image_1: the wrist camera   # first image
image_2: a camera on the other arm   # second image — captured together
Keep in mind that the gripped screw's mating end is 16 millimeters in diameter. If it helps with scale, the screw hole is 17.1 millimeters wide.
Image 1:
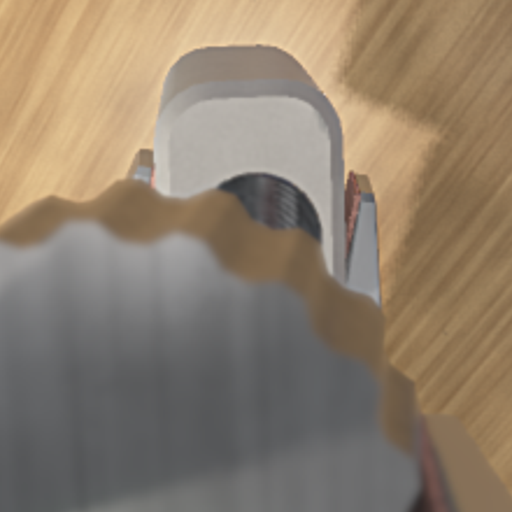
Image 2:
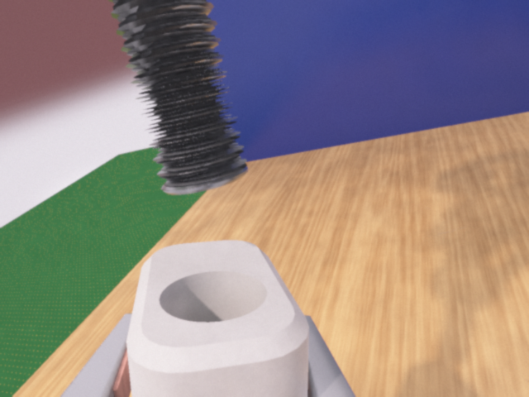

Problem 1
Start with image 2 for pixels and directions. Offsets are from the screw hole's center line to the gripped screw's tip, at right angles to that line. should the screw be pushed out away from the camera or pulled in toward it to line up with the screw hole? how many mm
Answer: pulled in toward the camera, 11 mm
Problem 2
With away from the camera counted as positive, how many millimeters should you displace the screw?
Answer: -11 mm
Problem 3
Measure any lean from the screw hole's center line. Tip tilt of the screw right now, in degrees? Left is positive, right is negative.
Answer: -11°
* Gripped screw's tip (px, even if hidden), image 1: (259, 233)
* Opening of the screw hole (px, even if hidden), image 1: (252, 274)
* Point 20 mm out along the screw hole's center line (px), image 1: (261, 327)
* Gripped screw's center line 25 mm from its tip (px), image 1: (223, 302)
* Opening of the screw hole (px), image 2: (214, 293)
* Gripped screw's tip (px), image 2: (206, 181)
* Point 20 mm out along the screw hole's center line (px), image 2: (209, 170)
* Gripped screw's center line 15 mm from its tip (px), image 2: (184, 95)
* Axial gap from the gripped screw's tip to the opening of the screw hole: 16 mm
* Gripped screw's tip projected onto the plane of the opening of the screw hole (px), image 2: (210, 267)
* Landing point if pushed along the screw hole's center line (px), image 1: (251, 199)
